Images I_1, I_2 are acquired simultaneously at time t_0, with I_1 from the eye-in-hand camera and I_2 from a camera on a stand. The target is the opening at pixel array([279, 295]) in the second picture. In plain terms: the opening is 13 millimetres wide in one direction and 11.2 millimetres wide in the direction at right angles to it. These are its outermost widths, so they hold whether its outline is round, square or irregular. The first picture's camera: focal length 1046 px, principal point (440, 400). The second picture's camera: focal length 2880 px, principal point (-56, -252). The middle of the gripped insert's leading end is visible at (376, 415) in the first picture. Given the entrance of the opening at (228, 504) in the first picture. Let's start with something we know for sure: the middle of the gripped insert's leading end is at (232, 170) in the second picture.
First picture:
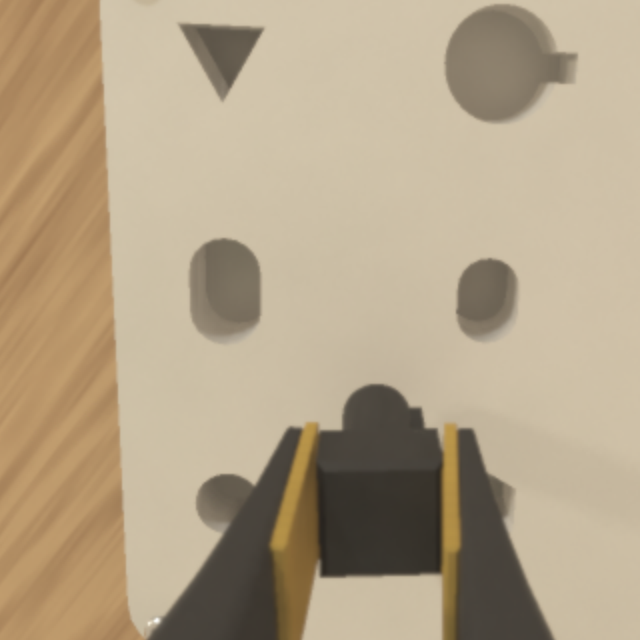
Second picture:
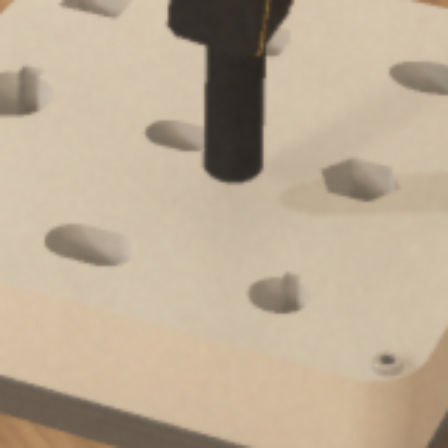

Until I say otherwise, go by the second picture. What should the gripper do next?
Turn the gripped insert 2° clockwise, as seen from its back end. Move the gripped insert 9.2 mm right and 29.8 mm toward the camera. Then slide it straight in.
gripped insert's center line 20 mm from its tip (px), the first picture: (378, 456)
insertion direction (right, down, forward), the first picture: [-0.05, -0.29, 0.95]
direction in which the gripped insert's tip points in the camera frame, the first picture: [-0.07, -0.28, 0.96]
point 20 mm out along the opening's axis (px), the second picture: (283, 198)
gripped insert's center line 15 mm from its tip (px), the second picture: (234, 99)
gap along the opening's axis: 6.8 mm
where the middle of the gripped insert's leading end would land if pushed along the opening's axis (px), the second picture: (231, 201)
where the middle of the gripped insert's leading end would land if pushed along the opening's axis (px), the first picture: (376, 402)

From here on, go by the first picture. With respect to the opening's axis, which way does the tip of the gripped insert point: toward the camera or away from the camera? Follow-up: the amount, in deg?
1° away
